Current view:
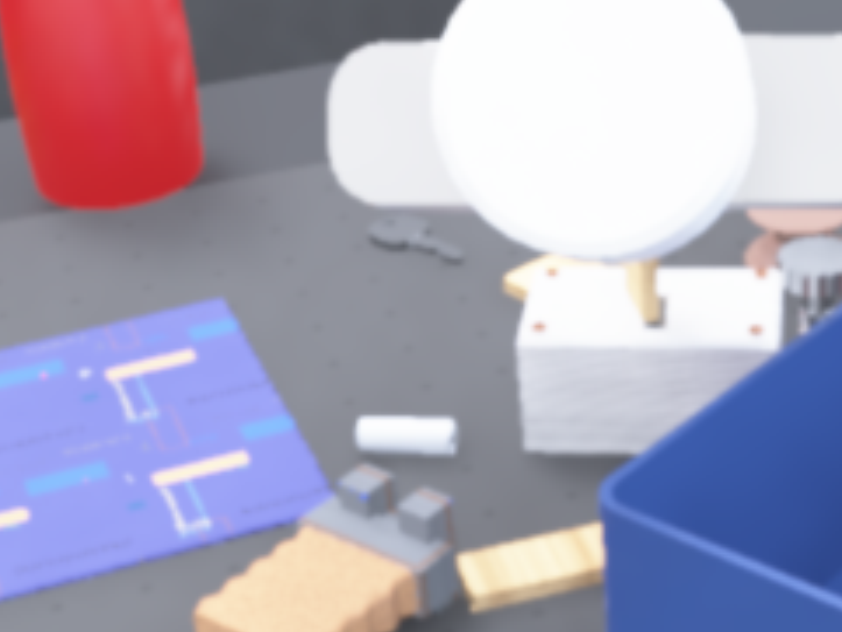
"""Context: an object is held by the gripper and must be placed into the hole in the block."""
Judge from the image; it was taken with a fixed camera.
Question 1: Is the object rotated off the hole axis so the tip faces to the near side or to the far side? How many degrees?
far side, 1.5°

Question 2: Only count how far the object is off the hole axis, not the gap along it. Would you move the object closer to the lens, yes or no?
Yes

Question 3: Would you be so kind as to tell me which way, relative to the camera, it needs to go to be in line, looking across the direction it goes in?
Toward the camera

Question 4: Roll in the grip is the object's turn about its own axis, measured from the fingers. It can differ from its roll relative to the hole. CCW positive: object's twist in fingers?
+19.0°

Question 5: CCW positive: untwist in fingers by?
-19.0°

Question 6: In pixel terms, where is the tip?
(641, 305)

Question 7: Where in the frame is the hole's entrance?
(656, 311)

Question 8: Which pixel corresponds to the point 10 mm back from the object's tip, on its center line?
(640, 273)

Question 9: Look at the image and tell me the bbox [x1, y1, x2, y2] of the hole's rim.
[642, 294, 670, 329]

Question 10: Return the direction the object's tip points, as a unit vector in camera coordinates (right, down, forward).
[0.05, 0.82, 0.57]

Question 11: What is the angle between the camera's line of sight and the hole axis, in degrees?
60.0°

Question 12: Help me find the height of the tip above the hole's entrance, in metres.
0.0004 m

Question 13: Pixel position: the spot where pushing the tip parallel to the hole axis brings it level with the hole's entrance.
(641, 306)
